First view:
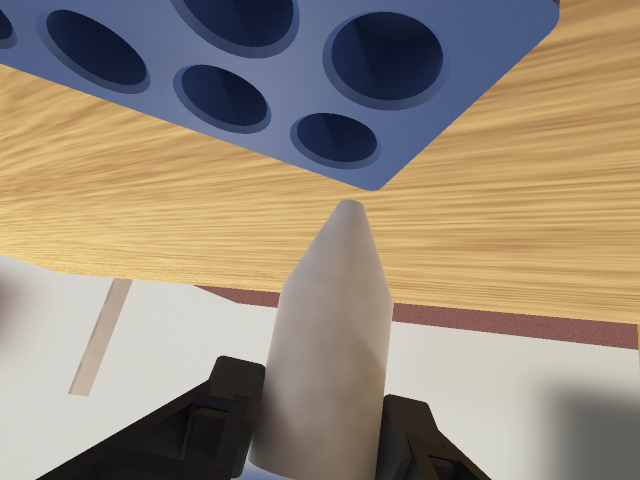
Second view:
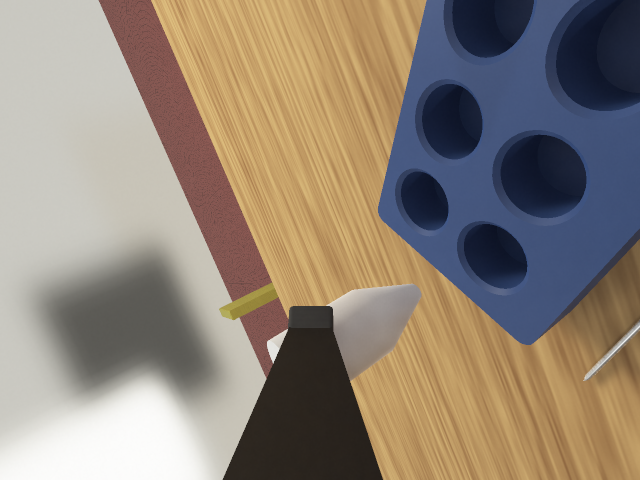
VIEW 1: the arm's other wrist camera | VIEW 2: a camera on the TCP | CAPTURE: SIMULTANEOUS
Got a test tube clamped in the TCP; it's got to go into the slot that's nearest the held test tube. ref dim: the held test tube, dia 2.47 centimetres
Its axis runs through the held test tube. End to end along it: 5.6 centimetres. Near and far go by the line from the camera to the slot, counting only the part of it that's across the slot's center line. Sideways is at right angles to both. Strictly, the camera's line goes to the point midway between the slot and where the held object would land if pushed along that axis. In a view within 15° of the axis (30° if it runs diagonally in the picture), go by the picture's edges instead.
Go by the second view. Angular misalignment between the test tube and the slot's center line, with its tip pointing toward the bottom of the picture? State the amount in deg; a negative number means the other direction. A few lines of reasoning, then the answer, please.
Tip at [415, 291]
30 mm back along its center line: [352, 332]
If it were straight, that would be at [352, 329]
The difference has a component of 2.5 px toward the bottom of the picture
At about 3.04 px/mm, that's 2.5 / 3.04 = 0.8 mm
Its rear end leans asin(0.8 / 30) = 2° that way, so its tip points toward the top of the picture
Answer: -2
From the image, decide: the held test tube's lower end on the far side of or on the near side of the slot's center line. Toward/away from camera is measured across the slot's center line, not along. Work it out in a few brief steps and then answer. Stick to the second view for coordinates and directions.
The second view: tip at [415, 291], slot at [490, 258]
The first view: tip at [351, 205], slot at [384, 67]
Let g be the gap along the axis, d the offset away from the second view's camera, and s the offset downward in the second view
s ≈ -4.6 mm
In the second view it looks 27.8 mm out along the axis: 0.7 g + 0.71 d + 0.01 s = 27.8
In the first view it looks -1.1 mm across the axis (right is positive): 0.79 d + 0.61 s = -1.1
Solving: g = 37.6 mm, d = 2.2 mm
Answer: far side
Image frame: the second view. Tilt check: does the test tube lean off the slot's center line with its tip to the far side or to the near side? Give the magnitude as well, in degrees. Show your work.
If it were straight, the test tube would be seen about 55° from end-on
It's seen about 58° from end-on
Its rear end leans 58 - 55 = 3° to the far side, so its tip points to the near side
Answer: near side, 3 deg
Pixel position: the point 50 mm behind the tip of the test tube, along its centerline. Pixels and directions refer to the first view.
[315, 433]
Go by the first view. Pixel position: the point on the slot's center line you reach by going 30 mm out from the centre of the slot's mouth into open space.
[363, 168]
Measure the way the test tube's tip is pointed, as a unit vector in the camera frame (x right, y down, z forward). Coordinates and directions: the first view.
[0.16, -0.93, 0.32]
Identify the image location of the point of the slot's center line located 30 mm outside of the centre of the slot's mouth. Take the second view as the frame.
[439, 291]
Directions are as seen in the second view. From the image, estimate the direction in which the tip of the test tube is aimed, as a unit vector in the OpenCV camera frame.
[0.81, -0.42, 0.41]
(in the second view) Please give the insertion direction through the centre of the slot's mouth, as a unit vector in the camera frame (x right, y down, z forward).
[0.81, -0.38, 0.44]
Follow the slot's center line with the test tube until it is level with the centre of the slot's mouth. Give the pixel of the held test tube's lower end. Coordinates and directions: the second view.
[479, 251]
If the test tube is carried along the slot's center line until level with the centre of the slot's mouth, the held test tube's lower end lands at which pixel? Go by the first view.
[377, 81]
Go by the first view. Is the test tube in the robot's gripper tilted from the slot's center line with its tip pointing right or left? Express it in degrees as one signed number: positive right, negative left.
-3
